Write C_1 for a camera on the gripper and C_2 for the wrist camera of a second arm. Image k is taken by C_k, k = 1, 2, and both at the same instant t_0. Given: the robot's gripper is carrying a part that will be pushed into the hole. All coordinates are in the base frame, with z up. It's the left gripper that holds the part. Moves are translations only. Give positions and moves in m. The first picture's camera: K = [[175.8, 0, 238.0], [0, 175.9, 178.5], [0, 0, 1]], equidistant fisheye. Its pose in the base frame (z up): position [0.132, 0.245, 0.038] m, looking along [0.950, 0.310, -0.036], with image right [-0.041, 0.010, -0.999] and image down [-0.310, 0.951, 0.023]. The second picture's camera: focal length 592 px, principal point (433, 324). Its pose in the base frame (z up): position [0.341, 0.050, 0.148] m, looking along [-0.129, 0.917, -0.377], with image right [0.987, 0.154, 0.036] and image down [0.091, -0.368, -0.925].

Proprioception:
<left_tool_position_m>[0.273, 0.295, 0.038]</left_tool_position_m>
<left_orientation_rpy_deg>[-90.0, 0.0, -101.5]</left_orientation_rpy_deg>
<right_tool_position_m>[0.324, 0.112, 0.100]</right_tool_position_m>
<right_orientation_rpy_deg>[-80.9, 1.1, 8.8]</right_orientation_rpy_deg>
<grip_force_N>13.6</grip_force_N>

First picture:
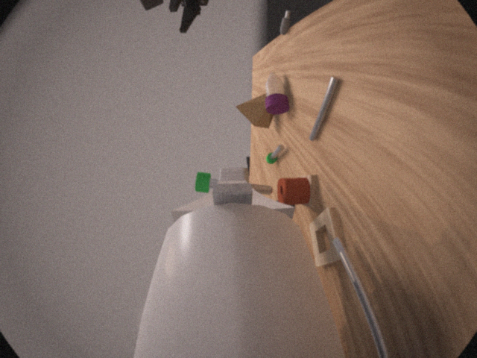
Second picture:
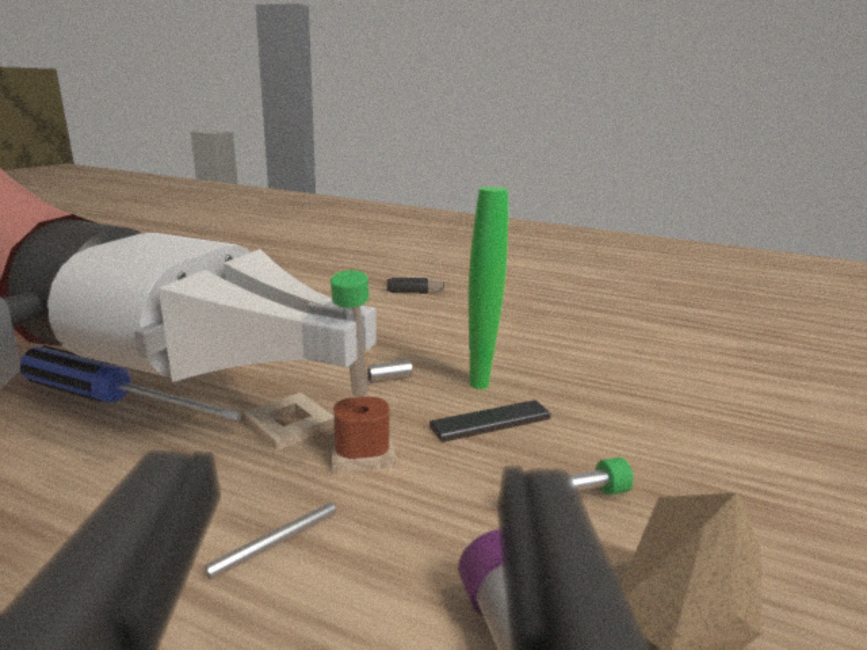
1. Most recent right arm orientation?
[-80.9, 1.1, 8.8]

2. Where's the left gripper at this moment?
[0.273, 0.295, 0.038]
